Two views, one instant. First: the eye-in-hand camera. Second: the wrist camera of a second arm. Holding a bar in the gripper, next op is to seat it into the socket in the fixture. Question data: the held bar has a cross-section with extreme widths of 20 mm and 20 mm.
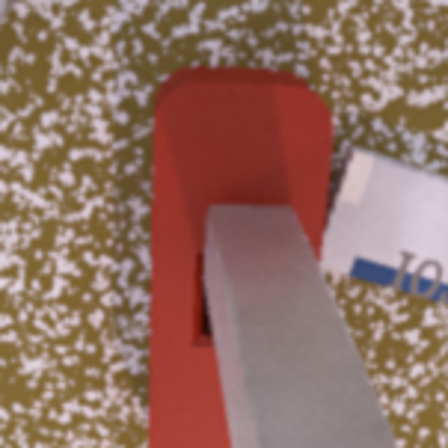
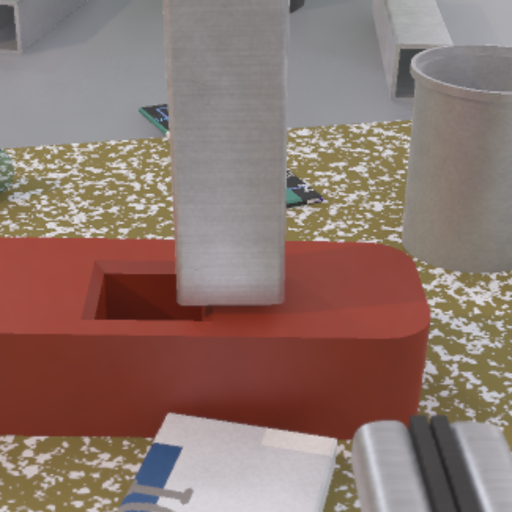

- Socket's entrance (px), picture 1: (244, 302)
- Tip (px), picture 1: (248, 245)
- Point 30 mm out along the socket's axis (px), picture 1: (257, 359)
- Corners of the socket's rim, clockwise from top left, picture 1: (203, 262), (289, 264), (282, 341), (200, 339)
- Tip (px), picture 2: (230, 278)
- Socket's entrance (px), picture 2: (150, 289)
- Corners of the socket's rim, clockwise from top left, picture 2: (103, 264), (204, 266), (202, 315), (92, 314)
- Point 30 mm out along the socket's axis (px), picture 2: (146, 140)
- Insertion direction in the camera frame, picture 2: [-0.01, 0.83, 0.56]
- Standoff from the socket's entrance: 2.4 mm
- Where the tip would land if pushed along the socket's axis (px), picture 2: (230, 289)
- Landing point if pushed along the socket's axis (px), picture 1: (247, 242)

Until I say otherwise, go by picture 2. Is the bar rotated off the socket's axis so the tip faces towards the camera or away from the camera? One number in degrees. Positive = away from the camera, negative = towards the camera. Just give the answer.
1

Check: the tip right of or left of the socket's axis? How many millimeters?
15.5 mm right

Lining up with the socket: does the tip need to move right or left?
Left

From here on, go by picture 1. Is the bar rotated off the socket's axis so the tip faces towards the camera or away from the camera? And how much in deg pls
2 deg towards

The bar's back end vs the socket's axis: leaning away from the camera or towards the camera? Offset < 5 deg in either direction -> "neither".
neither
